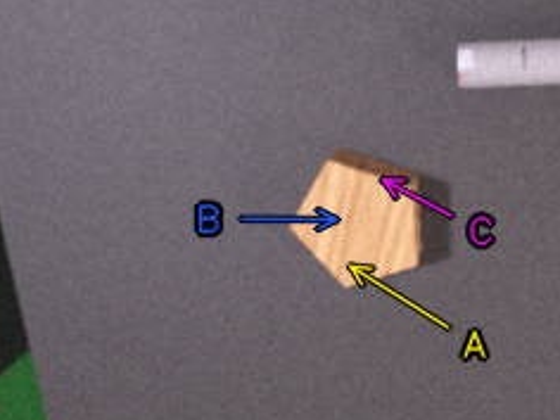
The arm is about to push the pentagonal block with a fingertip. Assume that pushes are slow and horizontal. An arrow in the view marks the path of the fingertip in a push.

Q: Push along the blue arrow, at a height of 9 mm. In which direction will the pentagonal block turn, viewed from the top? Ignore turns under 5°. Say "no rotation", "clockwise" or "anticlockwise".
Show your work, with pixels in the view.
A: The push goes from [241, 218] to [336, 219].
In the view, it goes mostly right.
The center of mass is at [362, 219].
The push's line passes through the center of mass.
Pushing right, through the center of mass, slides it with almost no turn.
Answer: no rotation
